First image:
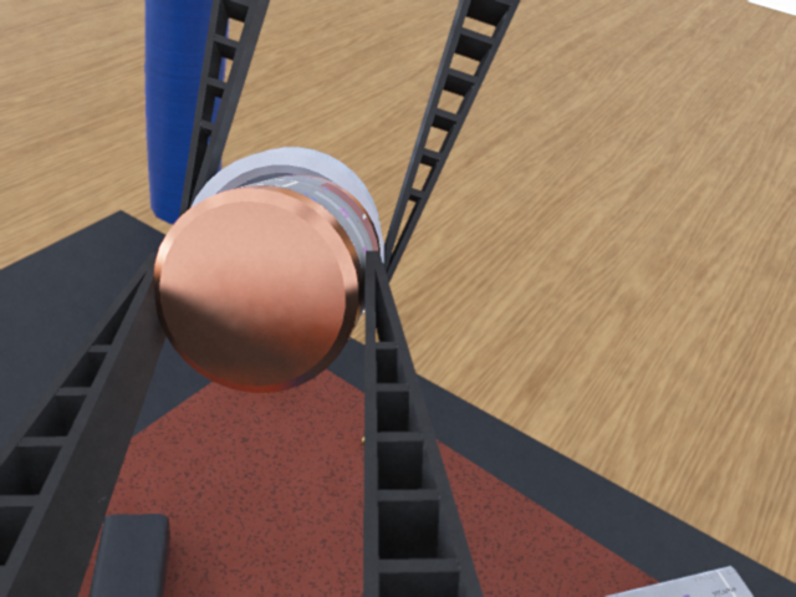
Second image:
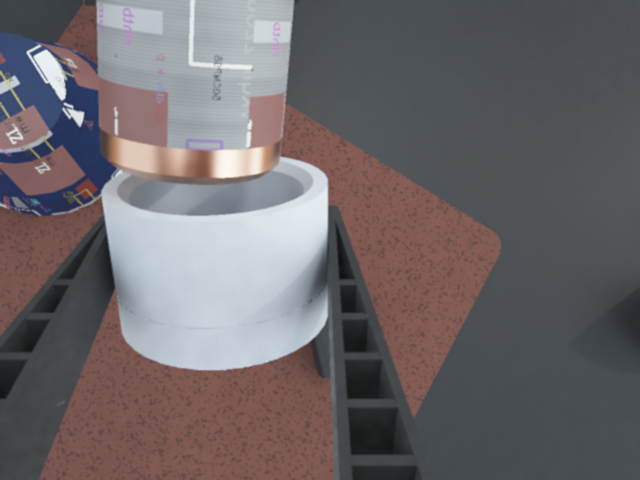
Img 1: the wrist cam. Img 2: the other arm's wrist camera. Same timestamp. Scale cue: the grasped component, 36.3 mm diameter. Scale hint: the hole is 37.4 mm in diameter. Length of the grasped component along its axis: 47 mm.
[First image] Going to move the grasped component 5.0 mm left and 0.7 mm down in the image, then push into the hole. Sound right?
No. Tilt the grasped component's back end 7° right, pivoting on its leading end. Then make that move, and guide it straight in.
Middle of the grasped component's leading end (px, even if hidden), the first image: (303, 254)
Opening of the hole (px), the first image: (283, 253)
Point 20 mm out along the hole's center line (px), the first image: (274, 268)
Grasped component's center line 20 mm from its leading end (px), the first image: (284, 269)
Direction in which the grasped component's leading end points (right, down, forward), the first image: [0.08, -0.22, 0.97]
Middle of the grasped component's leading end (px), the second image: (191, 162)
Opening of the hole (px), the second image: (217, 182)
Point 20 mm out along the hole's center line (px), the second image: (210, 87)
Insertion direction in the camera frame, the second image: [0.01, 0.92, 0.39]
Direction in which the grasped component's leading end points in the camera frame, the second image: [-0.10, 0.93, 0.36]
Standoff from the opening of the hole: 5.1 mm
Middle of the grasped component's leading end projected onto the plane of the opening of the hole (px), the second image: (194, 185)
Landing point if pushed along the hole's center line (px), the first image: (304, 250)
